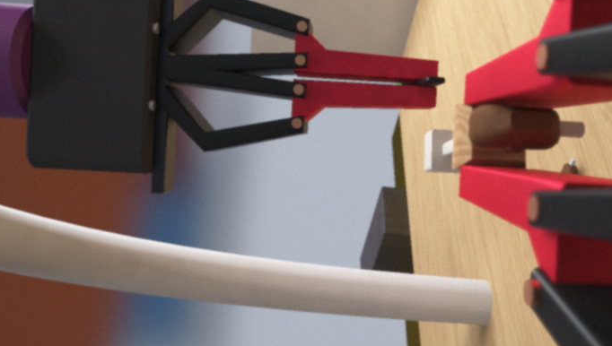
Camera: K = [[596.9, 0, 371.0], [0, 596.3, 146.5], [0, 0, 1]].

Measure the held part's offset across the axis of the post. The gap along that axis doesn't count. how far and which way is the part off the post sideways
5 mm left
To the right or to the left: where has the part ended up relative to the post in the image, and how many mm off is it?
To the left, 5 mm
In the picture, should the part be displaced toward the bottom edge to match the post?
No
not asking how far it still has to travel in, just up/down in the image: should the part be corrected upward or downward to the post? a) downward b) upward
b
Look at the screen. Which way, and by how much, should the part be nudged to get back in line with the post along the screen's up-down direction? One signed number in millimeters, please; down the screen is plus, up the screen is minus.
-30 mm
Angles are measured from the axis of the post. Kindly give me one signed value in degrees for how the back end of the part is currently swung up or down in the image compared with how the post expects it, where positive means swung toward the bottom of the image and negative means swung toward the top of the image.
-8°
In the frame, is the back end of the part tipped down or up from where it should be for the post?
up
